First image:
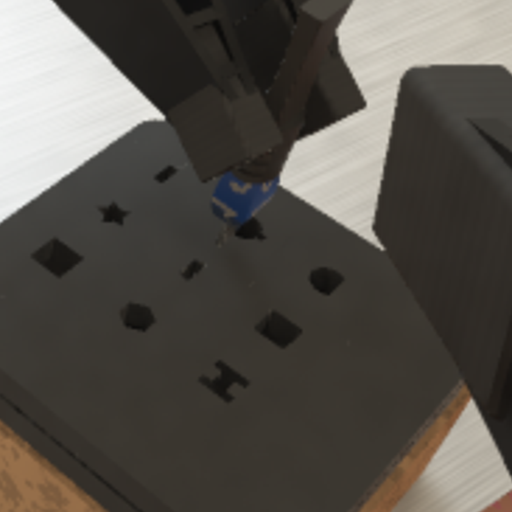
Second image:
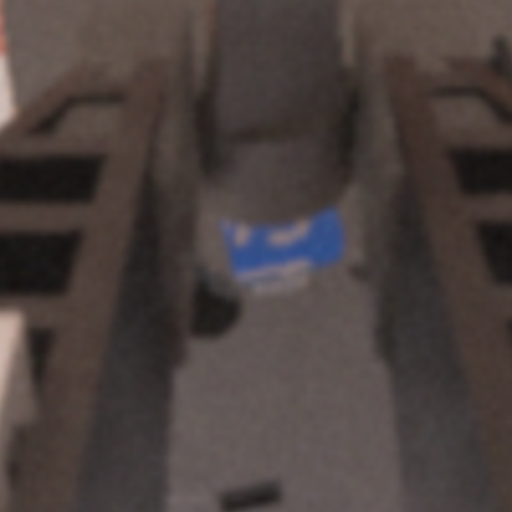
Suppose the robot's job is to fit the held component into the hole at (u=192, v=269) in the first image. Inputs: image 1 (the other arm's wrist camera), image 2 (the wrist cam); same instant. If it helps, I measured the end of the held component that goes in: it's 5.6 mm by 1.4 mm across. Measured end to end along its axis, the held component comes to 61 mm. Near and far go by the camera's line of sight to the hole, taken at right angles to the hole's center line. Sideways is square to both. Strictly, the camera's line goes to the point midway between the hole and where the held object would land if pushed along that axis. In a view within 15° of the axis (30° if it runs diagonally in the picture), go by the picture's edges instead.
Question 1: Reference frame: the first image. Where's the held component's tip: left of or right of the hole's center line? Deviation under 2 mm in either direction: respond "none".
Right
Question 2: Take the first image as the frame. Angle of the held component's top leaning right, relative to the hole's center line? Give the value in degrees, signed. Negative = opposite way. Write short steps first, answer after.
Tip at (224, 238)
50 mm back along its center line: (306, 51)
If it were straight, that would be at (292, 44)
The difference has a component of 15.2 px right
At about 5.89 px/mm, that's 15.2 / 5.89 = 2.6 mm
Its top leans asin(2.6 / 50) = 3° that way, so its tip points left
Answer: 3
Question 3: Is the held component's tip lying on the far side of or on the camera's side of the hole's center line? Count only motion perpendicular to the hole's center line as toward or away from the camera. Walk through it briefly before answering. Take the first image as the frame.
The first image: tip at (224, 238), hole at (192, 269)
The second image: tip at (280, 285), hole at (378, 267)
Let g be the gap along the axis, d the offset away from the first image's camera, and s the offset to the right in the first image
s ≈ 3.9 mm
In the first image it looks 7.9 mm out along the axis: 0.7 g + 0.71 d - 0.01 s = 7.9
In the second image it looks -3.7 mm out along the axis: 0.38 g - 0.69 d + 0.62 s = -3.7
Solving: g = 1.5 mm, d = 9.7 mm
Answer: Far side
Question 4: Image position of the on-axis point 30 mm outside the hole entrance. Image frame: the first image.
(229, 160)
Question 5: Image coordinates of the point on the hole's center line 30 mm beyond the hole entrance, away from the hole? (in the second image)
(406, 131)
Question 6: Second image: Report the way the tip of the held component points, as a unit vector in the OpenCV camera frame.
[0.01, 0.52, 0.85]
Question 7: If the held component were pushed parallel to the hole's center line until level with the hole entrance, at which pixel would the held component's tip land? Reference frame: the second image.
(279, 290)
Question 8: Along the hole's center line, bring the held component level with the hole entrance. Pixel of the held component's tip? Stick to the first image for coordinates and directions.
(222, 243)
